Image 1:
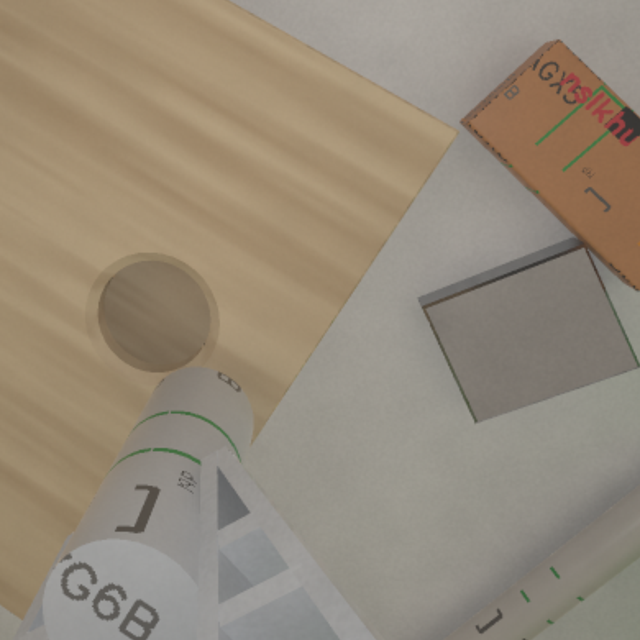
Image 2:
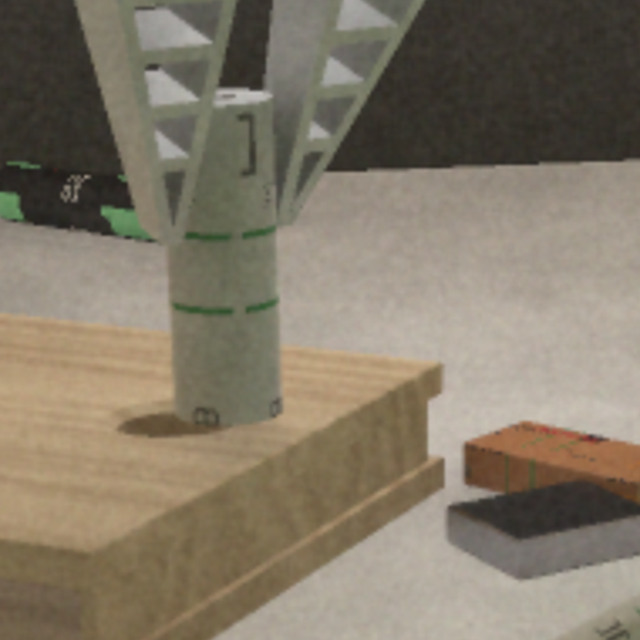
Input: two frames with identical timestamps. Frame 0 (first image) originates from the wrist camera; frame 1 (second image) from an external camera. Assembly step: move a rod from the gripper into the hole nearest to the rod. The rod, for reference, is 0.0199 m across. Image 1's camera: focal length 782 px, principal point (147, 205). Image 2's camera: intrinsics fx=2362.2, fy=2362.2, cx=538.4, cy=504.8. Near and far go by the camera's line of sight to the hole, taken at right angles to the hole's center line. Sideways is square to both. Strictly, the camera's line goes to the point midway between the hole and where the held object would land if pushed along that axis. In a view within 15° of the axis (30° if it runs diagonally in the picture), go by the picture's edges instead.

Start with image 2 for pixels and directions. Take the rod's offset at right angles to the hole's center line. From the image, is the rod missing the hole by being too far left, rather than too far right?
No
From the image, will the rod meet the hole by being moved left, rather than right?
Yes
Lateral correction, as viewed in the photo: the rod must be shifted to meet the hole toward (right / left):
Left
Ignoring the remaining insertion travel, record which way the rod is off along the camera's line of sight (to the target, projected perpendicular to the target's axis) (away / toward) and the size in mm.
Toward, 17 mm
